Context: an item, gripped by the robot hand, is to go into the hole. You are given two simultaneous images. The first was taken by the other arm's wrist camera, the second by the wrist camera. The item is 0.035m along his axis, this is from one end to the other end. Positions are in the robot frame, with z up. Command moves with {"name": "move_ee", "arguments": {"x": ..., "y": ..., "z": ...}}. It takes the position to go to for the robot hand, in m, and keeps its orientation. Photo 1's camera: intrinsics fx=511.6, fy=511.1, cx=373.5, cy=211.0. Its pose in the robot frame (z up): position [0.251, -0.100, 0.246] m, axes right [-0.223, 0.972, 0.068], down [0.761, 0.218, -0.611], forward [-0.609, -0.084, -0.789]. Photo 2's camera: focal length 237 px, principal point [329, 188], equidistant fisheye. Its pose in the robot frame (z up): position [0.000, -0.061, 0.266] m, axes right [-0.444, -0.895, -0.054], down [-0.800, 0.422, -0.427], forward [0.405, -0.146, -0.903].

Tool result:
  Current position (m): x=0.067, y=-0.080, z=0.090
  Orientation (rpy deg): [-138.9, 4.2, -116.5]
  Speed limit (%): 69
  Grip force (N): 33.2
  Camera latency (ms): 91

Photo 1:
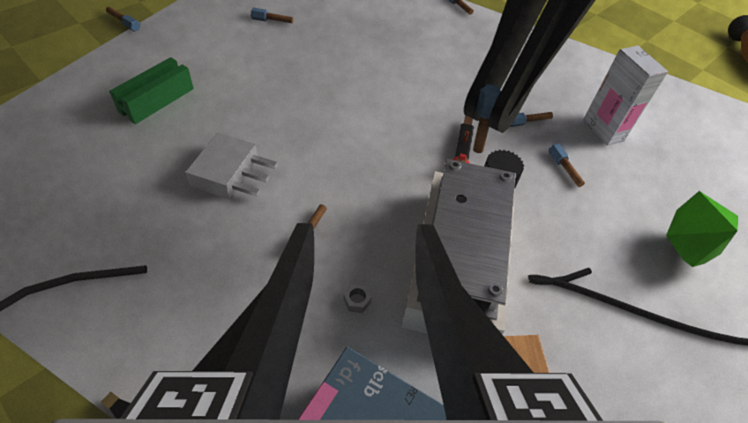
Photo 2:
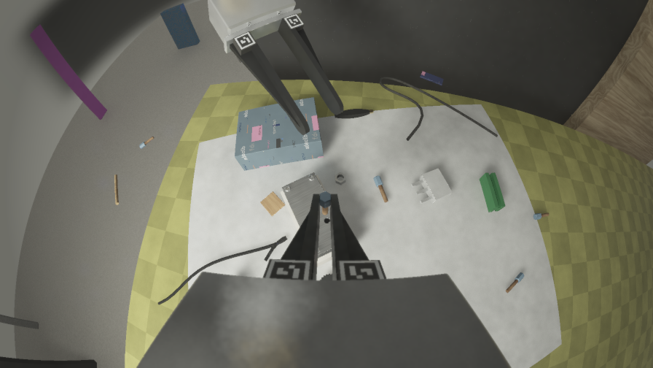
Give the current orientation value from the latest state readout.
[-138.9, 4.2, -116.5]

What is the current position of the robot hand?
x=0.067, y=-0.080, z=0.090

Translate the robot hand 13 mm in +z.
{"name": "move_ee", "arguments": {"x": 0.067, "y": -0.080, "z": 0.103}}

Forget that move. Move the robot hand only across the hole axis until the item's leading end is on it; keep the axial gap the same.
{"name": "move_ee", "arguments": {"x": 0.070, "y": -0.081, "z": 0.090}}
